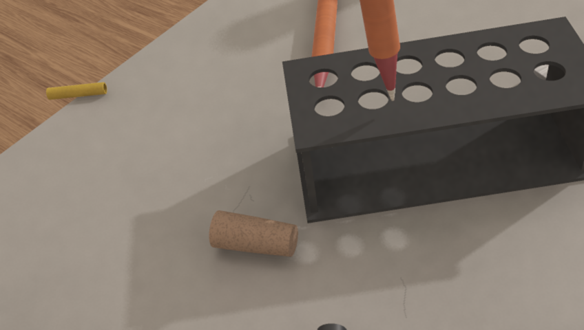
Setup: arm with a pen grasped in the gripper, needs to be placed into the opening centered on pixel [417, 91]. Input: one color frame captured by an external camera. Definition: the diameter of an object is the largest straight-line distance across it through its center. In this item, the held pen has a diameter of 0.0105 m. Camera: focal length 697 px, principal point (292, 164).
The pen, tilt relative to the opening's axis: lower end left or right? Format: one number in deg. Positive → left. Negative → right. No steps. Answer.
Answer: -6

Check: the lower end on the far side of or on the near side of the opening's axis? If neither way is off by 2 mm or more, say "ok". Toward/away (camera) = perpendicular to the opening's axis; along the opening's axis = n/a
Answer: Near side

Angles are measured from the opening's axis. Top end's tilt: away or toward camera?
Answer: toward

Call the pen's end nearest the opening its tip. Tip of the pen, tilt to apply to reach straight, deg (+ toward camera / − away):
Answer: 3°
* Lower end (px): (392, 99)
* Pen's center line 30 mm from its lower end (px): (382, 34)
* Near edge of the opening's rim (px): (417, 102)
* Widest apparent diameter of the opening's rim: 31 px
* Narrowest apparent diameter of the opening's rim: 20 px
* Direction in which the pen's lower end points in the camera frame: [0.22, 0.65, 0.73]
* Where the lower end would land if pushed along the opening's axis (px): (392, 109)
